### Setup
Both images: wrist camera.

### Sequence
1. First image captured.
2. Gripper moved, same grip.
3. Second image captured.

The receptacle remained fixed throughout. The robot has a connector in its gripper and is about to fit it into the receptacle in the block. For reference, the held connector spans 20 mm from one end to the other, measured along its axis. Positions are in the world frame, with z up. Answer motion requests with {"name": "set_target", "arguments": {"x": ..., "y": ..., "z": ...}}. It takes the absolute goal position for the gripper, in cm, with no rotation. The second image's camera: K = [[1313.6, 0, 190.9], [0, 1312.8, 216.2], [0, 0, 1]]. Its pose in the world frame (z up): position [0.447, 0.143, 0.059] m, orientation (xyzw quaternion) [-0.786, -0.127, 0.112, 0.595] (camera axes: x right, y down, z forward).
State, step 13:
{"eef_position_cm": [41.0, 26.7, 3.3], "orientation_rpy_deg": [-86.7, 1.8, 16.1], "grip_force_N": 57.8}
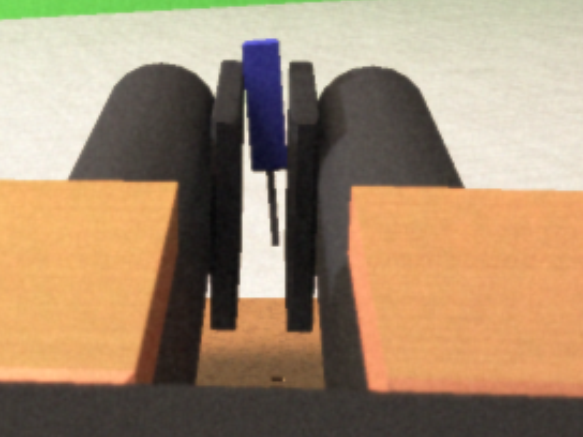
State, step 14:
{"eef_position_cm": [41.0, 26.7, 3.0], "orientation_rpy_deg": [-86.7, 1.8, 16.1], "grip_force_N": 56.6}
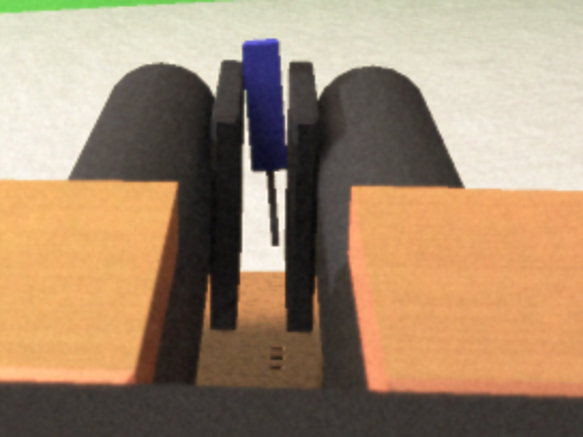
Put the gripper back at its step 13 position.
{"name": "set_target", "arguments": {"x": 41.0, "y": 26.7, "z": 3.3}}
